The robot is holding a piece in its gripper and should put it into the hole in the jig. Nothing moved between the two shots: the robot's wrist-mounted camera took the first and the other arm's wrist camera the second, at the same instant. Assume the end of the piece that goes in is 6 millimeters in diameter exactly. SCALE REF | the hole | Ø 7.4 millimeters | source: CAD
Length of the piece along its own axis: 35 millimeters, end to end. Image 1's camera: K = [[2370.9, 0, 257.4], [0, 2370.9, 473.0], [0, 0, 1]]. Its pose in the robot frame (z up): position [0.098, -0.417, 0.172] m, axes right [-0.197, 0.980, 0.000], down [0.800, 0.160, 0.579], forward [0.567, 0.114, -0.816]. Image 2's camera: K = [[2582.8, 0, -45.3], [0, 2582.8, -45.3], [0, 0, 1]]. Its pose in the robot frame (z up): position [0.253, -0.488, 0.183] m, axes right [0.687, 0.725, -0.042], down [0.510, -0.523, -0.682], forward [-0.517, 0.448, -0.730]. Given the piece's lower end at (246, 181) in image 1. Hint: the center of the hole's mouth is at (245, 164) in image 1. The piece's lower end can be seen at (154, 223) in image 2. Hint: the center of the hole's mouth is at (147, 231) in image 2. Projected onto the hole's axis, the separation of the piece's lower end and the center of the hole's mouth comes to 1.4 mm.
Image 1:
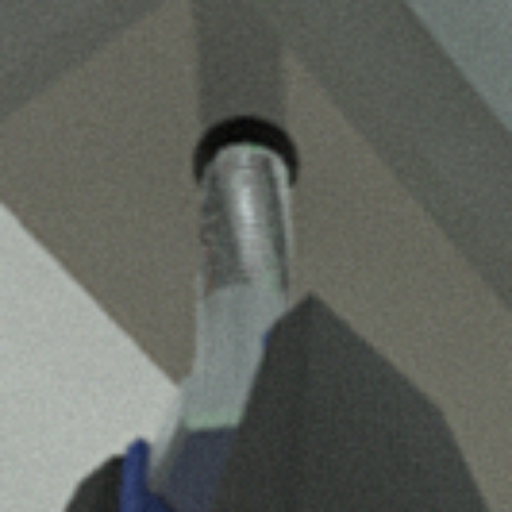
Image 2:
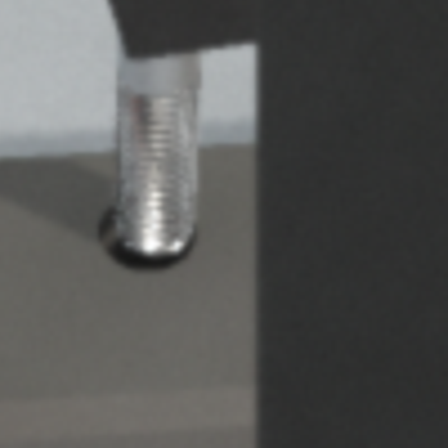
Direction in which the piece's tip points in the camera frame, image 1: [0.00, -0.58, 0.81]
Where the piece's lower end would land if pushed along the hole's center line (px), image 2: (154, 234)
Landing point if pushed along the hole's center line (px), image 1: (246, 171)
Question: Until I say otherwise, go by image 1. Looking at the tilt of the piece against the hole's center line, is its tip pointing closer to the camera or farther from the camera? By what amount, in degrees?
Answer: 0°
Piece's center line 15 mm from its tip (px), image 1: (244, 296)
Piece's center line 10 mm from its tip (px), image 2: (156, 139)
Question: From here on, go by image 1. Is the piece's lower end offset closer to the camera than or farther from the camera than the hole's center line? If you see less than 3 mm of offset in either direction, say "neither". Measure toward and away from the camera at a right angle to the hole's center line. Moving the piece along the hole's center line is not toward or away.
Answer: neither
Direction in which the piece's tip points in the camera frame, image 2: [0.04, 0.68, 0.73]
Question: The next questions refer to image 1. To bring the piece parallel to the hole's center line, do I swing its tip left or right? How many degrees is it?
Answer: 0°
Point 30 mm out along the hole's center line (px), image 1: (243, 407)
